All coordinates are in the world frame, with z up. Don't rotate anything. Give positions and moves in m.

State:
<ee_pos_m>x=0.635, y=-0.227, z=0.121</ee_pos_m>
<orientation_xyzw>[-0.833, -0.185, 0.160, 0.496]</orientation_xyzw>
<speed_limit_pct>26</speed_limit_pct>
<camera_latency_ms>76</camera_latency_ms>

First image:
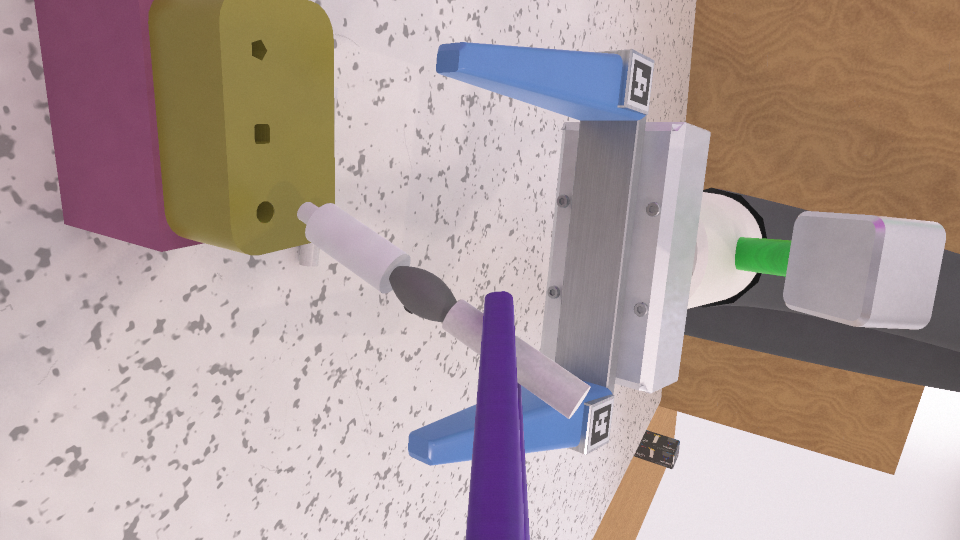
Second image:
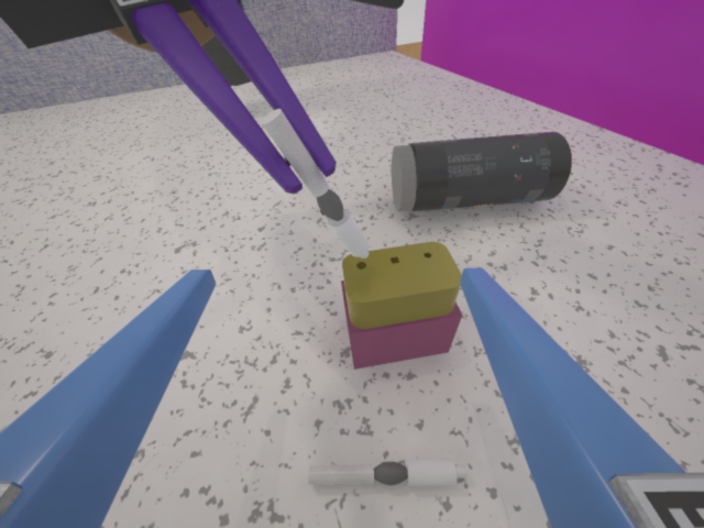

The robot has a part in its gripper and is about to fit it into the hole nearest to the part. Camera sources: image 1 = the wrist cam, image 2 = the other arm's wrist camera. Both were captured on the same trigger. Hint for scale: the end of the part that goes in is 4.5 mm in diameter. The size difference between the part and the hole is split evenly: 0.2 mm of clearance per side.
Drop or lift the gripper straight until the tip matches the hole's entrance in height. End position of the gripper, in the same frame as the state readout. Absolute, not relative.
x=0.635, y=-0.227, z=0.111
